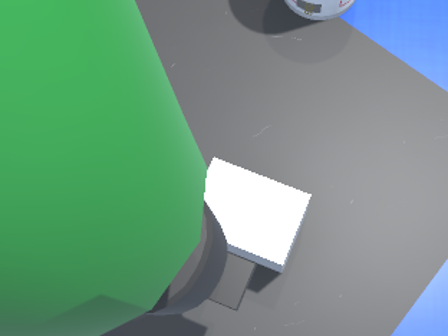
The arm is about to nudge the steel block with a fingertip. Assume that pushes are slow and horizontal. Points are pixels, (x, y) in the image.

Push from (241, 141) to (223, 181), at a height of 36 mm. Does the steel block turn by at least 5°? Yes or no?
Yes
